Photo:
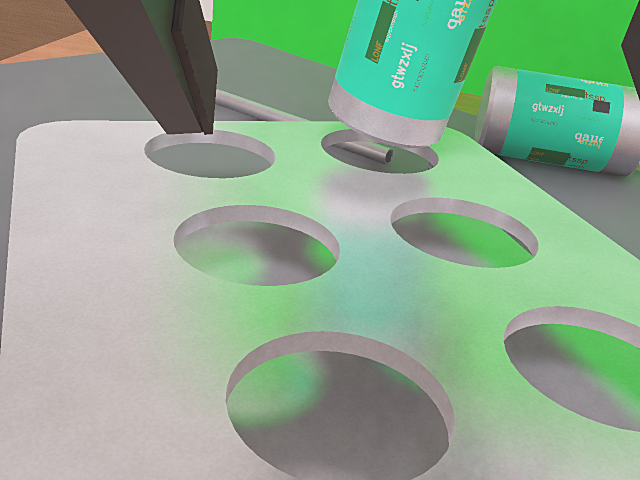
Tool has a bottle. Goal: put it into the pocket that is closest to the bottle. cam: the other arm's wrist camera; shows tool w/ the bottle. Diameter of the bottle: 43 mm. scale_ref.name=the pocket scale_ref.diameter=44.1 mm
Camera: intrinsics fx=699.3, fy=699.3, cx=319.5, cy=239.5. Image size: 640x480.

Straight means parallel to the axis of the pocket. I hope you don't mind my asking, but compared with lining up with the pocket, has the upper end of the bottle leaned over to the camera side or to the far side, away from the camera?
Camera side

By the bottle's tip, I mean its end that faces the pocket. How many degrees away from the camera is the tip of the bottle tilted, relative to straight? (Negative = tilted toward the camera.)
3.0°

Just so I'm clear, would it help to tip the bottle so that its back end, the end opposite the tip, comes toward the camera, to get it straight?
No

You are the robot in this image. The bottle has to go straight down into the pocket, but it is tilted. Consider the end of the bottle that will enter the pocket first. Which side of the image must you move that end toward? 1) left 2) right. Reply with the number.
2

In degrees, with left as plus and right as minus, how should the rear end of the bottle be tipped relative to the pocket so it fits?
+9.2°

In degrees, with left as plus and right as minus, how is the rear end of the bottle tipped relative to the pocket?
-9.2°
